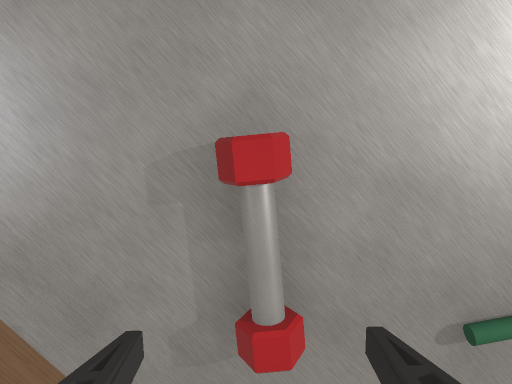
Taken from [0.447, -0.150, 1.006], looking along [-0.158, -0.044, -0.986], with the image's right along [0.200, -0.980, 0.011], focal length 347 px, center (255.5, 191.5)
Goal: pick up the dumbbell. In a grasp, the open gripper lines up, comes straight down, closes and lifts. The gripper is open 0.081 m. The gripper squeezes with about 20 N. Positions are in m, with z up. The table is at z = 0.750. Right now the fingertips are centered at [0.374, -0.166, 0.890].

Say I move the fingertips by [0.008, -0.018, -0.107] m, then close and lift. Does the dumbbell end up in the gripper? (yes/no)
no

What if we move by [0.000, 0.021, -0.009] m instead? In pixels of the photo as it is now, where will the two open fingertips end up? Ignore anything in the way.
[96, 320] and [305, 316]

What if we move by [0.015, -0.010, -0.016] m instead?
[186, 292] and [386, 289]

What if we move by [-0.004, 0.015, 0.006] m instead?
[92, 358] and [326, 353]

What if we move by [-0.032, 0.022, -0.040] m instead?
[113, 345] and [278, 342]
